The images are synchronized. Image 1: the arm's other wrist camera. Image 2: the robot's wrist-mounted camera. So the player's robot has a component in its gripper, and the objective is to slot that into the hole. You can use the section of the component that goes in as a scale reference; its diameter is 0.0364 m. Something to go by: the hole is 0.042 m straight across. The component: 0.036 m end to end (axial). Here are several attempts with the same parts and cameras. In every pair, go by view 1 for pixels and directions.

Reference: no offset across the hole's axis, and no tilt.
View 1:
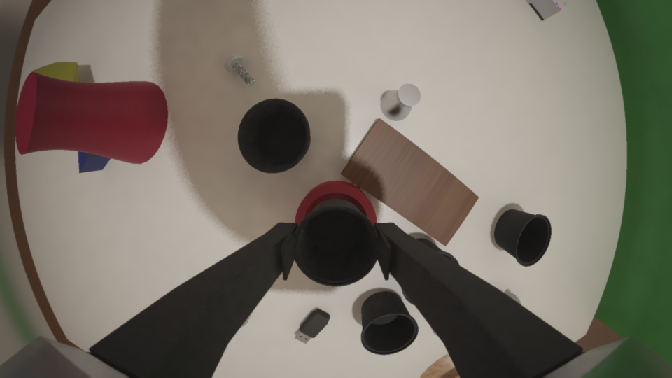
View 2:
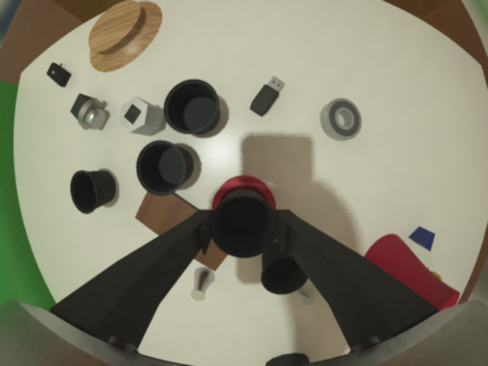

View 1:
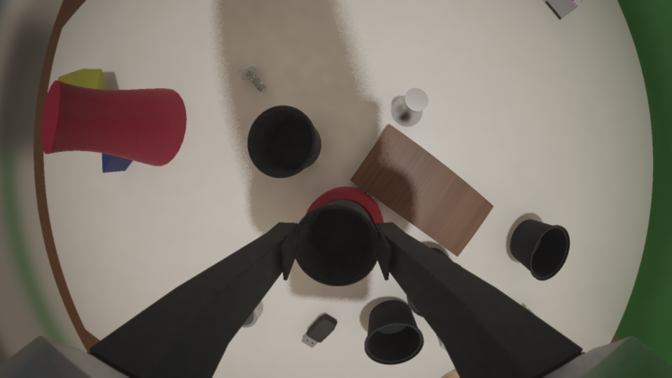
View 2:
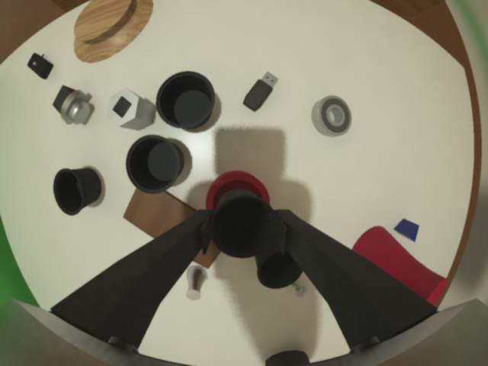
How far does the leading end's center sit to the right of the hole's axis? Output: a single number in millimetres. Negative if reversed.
-1.1
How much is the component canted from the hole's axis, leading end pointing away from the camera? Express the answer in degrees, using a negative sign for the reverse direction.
0
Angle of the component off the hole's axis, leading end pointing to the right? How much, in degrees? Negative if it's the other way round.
0
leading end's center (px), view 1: (342, 228)
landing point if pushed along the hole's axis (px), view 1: (343, 225)
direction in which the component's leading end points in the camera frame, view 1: [0.12, -0.11, 0.99]
